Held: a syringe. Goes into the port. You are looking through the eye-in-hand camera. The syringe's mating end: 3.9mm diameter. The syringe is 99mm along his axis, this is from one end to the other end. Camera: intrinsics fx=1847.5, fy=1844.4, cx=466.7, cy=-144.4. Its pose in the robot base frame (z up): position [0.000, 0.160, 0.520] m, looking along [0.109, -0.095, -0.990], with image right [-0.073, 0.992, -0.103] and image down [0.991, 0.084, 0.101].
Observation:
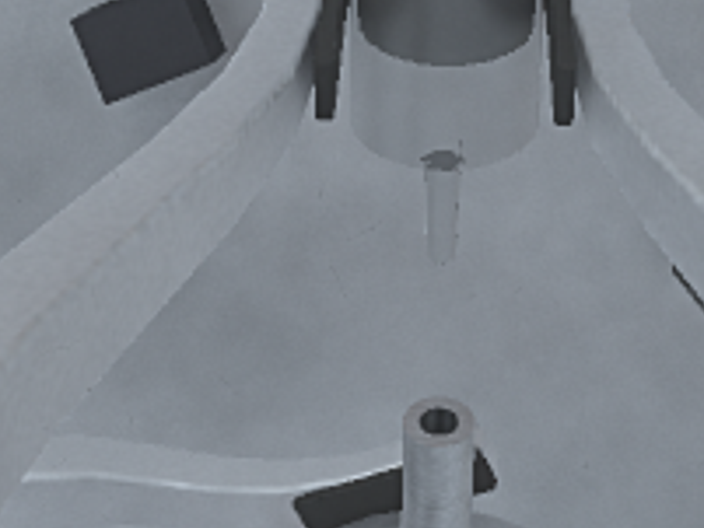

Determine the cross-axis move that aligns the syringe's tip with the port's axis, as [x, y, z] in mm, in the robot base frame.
[-0.2, 0.1, -0.7]
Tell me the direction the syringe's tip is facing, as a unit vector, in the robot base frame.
[0.94, 0.01, -0.33]
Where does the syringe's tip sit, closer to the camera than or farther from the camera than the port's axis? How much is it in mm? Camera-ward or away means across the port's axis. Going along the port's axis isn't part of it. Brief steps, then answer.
Tip at (441, 253), port at (438, 421)
Gap along the axis ≈ 23.8 mm
Pushed straight in, it lands at (437, 426)
Its miss has a component of 4.3 px closer to the camera
Scale that way ≈ 6.3 px/mm
Offset = 4.3 / 6.3 = 0.7 mm
Answer: 0.7 mm closer
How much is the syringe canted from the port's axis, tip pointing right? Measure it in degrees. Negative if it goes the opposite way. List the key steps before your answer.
Tip at (441, 253)
20 mm back along its center line: (444, 94)
If it were straight, that would be at (444, 94)
The difference has a component of 0.1 px left
At about 9.82 px/mm, that's 0.1 / 9.82 = 0.0 mm
Its tail end leans asin(0.0 / 20) = 0° that way
Answer: 0
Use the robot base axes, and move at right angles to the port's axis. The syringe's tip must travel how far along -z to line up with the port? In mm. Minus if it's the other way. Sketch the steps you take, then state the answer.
Move right ≈ 0.1 mm, along [-0.05, 0.99, -0.11]
Move farther from the camera ≈ 0.7 mm, along [-0.33, -0.12, -0.94]
z: 0.1 × -0.11 + 0.7 × -0.94 = -0.7 mm
Answer: 0.7
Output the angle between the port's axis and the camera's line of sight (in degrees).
48
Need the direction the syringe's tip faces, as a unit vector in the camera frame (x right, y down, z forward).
[-0.02, 0.90, 0.43]
